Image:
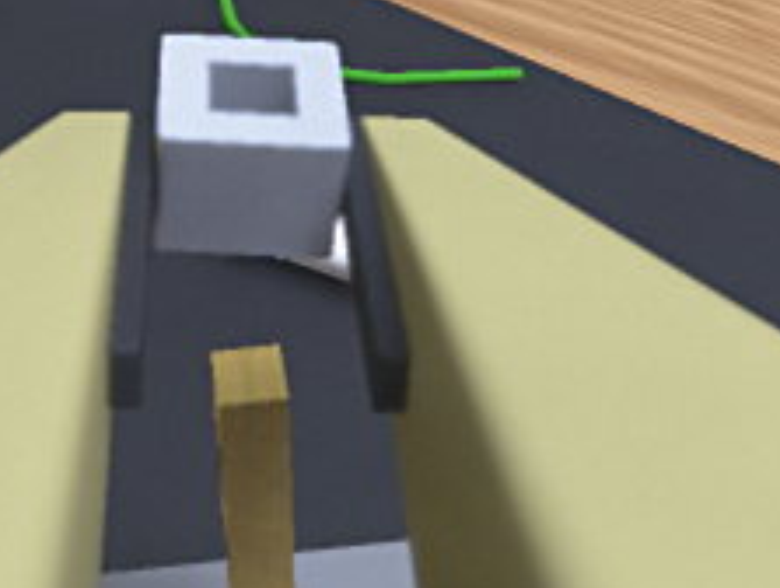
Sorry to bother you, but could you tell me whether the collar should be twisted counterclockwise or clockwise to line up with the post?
Counterclockwise

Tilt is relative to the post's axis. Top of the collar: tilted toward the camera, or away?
Away

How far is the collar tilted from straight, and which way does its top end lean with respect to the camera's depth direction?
3 degrees, top end away from the camera

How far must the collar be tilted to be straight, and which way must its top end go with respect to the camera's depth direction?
3 degrees, top end toward the camera

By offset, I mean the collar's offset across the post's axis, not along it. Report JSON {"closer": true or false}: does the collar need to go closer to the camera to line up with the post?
{"closer": false}

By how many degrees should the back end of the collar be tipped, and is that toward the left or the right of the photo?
7°, toward the left.

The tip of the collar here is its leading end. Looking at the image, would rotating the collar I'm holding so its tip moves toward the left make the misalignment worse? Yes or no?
Yes

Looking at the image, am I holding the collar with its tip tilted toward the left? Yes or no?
Yes
